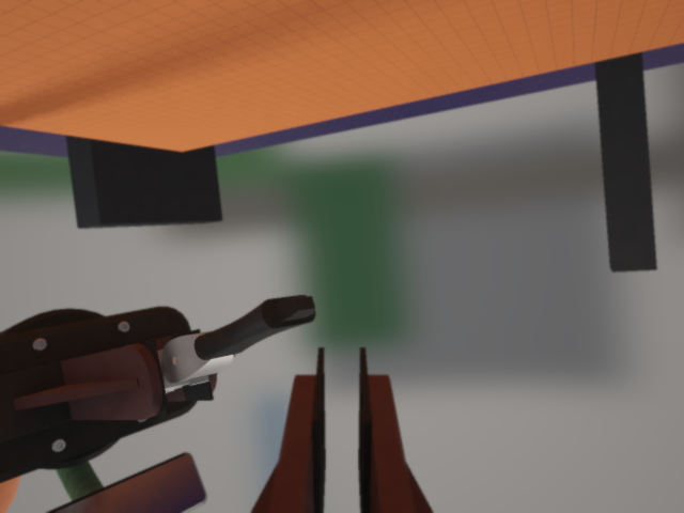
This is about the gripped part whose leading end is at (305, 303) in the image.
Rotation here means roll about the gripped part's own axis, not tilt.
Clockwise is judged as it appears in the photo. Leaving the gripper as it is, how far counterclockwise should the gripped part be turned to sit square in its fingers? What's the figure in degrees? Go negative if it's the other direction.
+4
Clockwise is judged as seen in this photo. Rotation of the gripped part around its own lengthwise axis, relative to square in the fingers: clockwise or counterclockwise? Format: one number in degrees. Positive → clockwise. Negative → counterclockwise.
+4
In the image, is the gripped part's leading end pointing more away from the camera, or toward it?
toward
